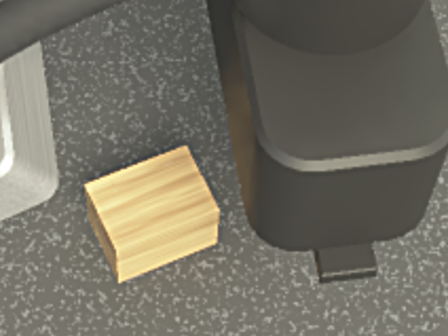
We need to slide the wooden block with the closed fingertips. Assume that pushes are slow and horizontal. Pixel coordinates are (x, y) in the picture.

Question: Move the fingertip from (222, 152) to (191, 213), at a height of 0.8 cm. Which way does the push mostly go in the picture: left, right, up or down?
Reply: down

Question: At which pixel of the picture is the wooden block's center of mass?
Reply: (152, 214)

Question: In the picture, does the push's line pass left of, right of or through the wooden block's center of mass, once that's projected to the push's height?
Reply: Right of it

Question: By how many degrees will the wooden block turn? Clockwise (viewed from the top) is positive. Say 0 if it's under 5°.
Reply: 16
